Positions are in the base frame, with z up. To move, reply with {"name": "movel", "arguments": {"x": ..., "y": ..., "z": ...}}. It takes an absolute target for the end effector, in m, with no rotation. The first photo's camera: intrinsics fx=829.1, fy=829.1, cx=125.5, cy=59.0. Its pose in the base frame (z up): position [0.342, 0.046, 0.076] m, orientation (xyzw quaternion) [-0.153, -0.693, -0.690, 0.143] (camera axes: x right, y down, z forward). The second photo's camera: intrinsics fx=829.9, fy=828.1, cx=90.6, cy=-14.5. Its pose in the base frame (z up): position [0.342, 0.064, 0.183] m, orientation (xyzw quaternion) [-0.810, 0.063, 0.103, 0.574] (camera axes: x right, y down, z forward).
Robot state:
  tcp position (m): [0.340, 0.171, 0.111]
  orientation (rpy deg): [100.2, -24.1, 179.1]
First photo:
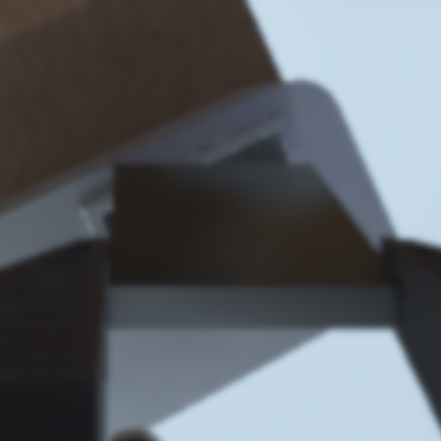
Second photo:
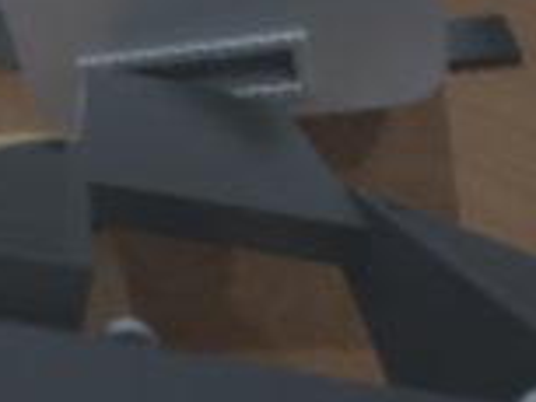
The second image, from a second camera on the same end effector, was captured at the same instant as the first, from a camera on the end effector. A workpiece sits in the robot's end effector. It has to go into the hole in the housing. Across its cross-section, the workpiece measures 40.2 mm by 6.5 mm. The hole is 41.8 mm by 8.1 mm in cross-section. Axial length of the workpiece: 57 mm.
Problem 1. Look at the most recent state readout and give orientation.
[100.2, -24.1, 179.1]
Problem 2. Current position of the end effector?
[0.340, 0.171, 0.111]
